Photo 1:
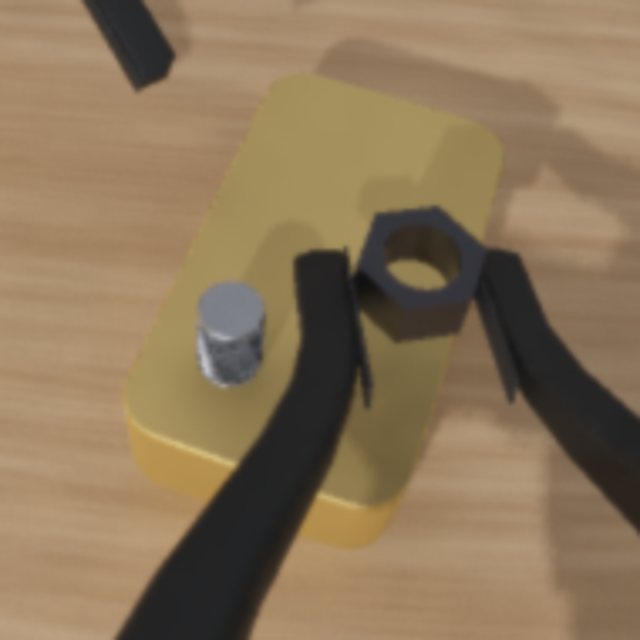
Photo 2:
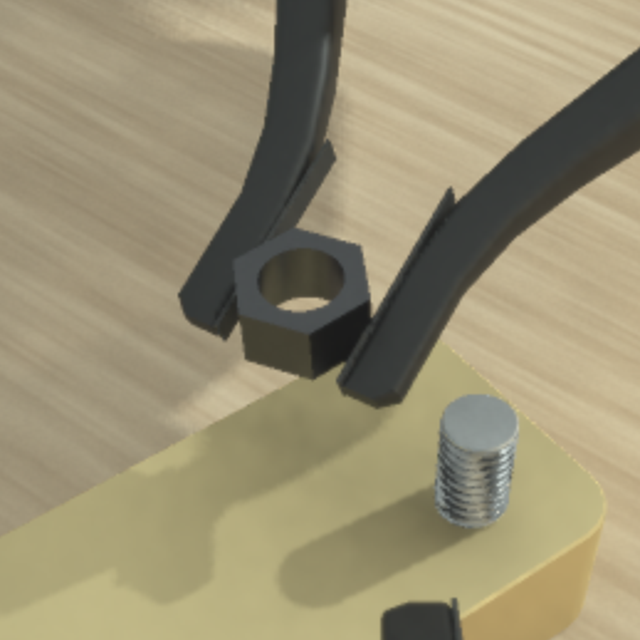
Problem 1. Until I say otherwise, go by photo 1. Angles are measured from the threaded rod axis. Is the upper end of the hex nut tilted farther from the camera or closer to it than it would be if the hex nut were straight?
farther
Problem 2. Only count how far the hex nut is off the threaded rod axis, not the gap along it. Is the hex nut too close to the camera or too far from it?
Too far
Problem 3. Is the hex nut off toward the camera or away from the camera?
away from the camera
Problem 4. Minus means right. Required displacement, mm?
24.5 mm
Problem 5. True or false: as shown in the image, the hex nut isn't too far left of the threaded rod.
True
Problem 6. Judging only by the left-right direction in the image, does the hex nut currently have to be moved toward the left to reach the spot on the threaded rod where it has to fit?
Yes
